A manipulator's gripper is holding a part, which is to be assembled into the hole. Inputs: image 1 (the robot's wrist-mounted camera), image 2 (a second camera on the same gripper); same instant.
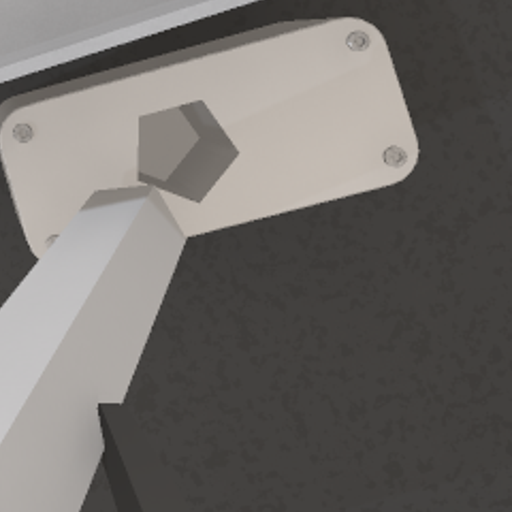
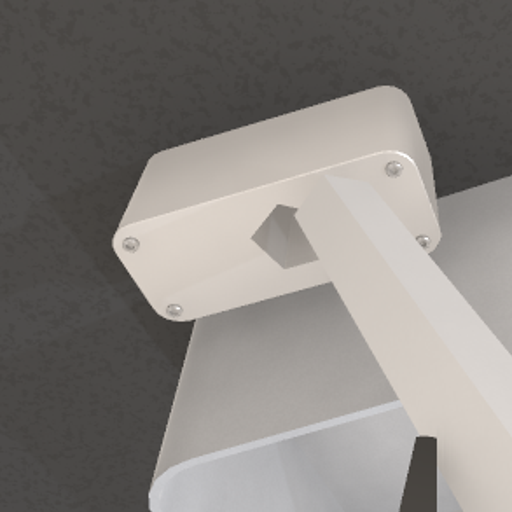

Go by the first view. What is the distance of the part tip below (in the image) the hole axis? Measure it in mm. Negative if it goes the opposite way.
14.5
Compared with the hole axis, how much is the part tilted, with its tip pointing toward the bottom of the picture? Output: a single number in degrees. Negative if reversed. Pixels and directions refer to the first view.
-6.9
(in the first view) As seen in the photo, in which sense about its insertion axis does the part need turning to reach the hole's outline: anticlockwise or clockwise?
anticlockwise
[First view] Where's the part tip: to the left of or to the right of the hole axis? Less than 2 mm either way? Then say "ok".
Left
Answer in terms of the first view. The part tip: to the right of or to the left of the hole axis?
Left
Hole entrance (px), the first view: [183, 150]
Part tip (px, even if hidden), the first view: [134, 225]
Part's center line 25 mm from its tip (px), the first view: [109, 267]
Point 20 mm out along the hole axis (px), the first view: [210, 163]
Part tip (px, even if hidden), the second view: [334, 206]
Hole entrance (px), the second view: [294, 237]
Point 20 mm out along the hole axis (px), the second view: [287, 291]
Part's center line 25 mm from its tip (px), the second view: [369, 259]
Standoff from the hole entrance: 7.1 mm
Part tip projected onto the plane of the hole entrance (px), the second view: [335, 189]
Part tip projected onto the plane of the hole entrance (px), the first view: [127, 219]
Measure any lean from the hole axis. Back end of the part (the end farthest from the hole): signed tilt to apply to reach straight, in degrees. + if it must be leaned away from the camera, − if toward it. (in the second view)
10.7°
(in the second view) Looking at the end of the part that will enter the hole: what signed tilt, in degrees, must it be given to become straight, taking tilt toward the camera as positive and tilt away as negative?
10.7°
